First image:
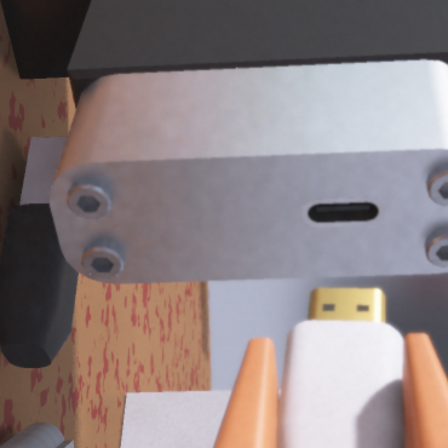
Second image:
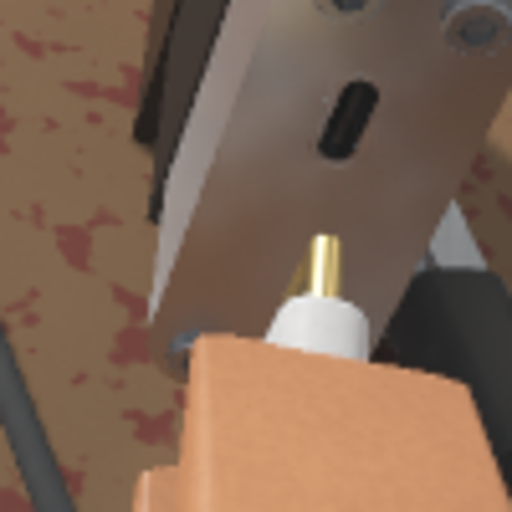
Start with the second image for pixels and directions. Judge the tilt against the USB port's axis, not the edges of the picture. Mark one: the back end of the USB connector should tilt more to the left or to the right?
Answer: right
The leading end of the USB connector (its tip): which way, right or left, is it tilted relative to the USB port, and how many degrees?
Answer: Right, 2.9°
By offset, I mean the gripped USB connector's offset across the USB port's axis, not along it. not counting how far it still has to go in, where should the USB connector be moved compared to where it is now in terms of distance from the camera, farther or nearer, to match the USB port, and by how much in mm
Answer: farther, 0.8 mm
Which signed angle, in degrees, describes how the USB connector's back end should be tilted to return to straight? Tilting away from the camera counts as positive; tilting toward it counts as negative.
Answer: -3.6°
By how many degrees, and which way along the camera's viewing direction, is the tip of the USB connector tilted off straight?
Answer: 3.6° toward the camera
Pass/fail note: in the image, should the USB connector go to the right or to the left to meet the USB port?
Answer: To the right
